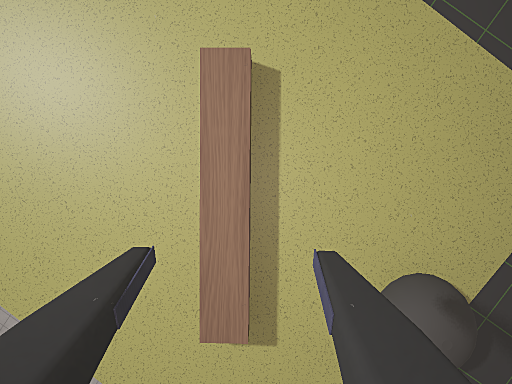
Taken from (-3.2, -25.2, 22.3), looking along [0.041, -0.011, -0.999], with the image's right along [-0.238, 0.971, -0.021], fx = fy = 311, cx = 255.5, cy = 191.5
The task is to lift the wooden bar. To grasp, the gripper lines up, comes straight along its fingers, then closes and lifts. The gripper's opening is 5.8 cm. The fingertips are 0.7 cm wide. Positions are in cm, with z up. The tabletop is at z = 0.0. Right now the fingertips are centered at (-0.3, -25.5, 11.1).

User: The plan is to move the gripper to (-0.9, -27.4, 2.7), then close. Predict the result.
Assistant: The fingers miss it, and close on air.

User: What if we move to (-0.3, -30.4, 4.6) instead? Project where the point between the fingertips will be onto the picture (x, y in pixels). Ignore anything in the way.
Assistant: (161, 208)

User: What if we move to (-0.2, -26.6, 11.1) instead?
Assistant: (204, 253)

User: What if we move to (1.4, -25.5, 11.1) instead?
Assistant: (222, 300)

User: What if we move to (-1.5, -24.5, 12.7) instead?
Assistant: (268, 240)
